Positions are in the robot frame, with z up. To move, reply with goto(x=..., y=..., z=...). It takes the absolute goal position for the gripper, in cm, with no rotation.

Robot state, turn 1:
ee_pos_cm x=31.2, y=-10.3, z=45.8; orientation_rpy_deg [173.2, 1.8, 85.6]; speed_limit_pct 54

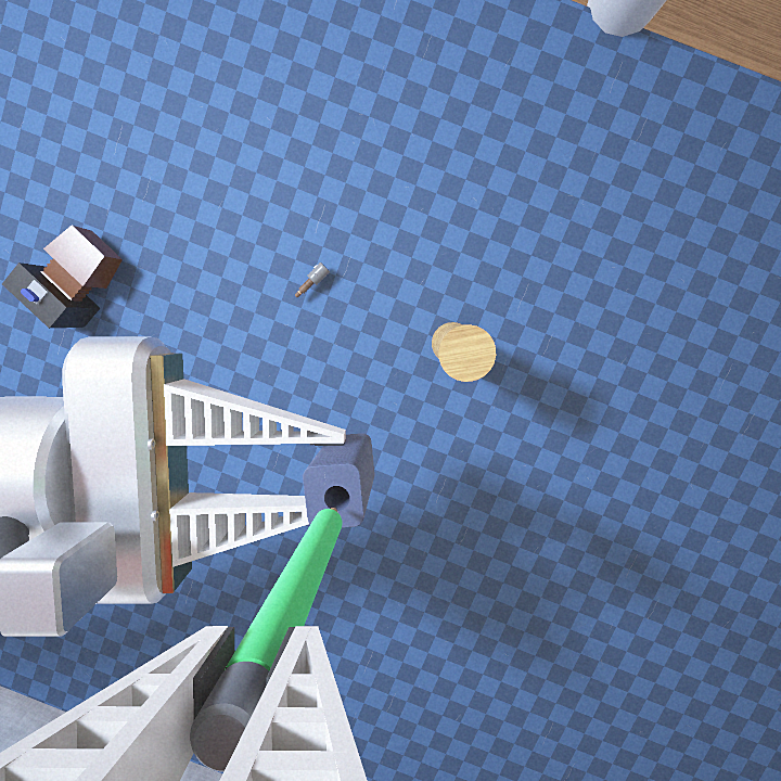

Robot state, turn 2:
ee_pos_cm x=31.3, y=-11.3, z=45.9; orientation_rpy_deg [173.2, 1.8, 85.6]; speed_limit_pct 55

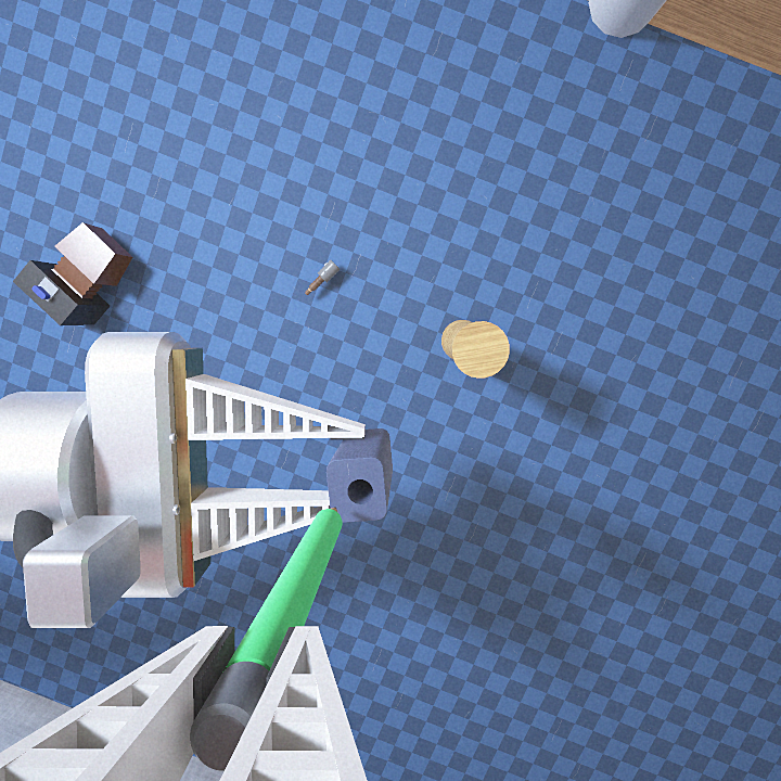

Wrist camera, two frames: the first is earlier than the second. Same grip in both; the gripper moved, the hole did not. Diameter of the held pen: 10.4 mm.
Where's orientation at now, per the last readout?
[173.2, 1.8, 85.6]
